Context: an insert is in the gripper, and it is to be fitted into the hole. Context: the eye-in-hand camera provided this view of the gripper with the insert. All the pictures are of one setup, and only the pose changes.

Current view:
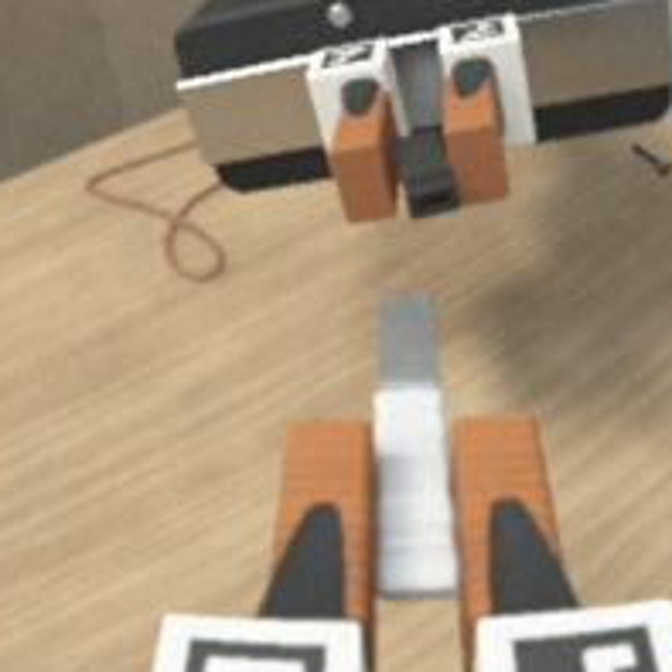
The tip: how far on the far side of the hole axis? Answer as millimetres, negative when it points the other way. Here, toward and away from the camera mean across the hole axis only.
5.5
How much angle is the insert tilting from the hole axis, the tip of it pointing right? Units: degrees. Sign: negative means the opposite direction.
5
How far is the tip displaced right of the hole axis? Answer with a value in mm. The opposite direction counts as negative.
-8.5
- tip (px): (404, 295)
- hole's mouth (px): (433, 201)

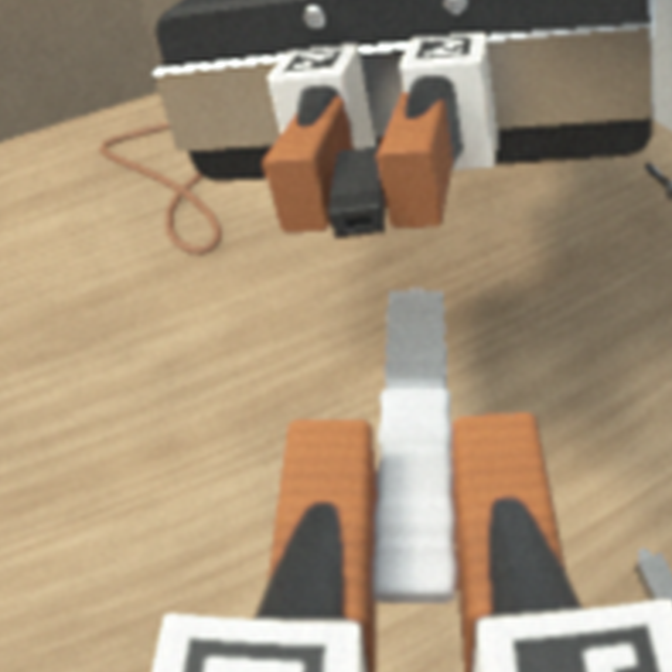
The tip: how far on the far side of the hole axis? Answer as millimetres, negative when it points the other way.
2.7
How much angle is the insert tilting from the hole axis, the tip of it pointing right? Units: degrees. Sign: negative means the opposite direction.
2
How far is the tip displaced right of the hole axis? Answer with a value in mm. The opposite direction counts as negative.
10.0
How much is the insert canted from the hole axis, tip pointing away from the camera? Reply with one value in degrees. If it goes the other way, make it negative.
-1
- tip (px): (416, 290)
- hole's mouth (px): (357, 223)

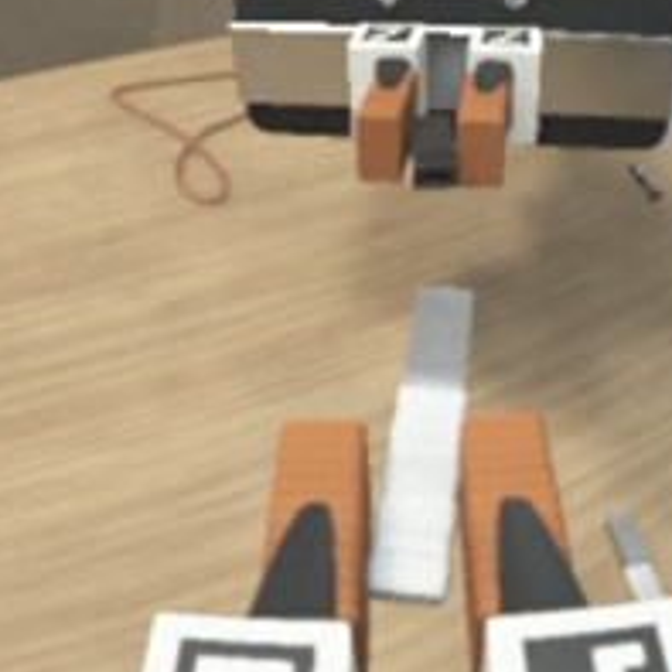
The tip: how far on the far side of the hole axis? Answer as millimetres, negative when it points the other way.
-2.2
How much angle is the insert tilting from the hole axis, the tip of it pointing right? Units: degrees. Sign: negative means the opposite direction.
8
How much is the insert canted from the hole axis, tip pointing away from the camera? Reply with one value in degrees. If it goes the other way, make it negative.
0
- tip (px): (447, 287)
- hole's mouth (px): (435, 177)

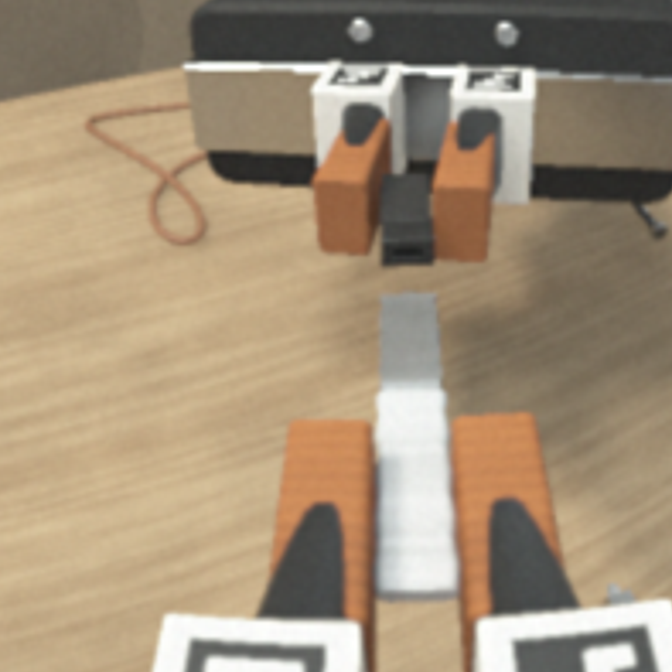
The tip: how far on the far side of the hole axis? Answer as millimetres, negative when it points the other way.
0.0
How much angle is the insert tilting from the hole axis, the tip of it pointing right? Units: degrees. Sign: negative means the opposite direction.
0
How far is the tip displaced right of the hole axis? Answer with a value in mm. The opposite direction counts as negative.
0.0
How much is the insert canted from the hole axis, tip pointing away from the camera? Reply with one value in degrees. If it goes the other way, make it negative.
0
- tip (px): (408, 293)
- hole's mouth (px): (407, 253)

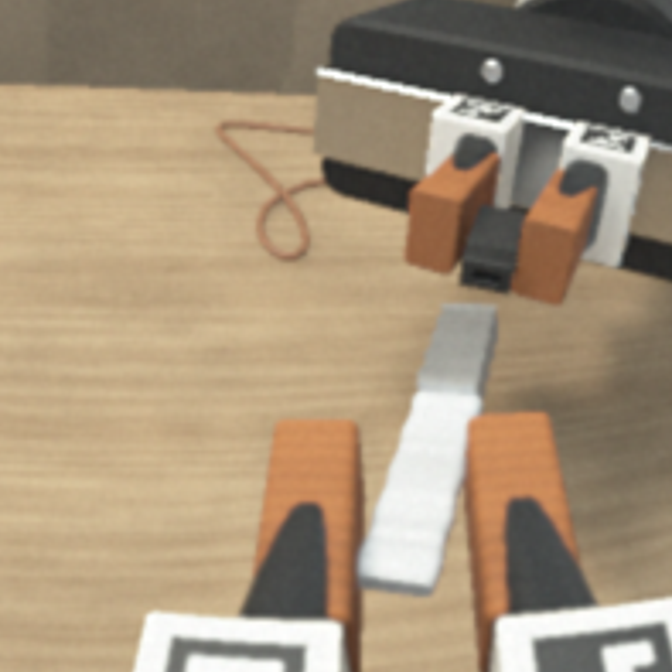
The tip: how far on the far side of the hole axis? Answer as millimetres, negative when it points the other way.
-1.1
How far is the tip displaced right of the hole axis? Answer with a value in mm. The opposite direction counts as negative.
-0.5
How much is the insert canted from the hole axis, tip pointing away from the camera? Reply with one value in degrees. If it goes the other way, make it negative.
-3
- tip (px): (474, 305)
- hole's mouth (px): (485, 277)

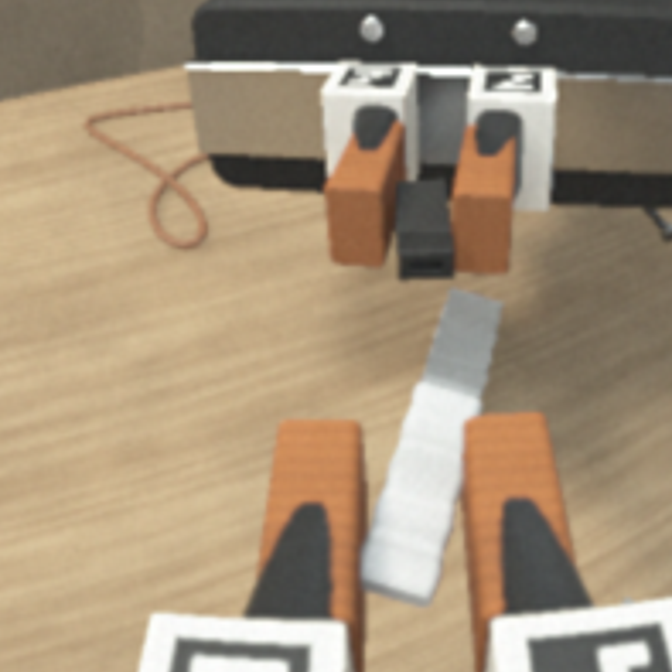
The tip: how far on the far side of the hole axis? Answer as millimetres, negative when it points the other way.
3.1
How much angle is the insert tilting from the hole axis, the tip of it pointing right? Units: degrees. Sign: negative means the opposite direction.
14
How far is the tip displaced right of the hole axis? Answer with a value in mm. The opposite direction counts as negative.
7.5
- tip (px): (476, 293)
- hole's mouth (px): (426, 266)
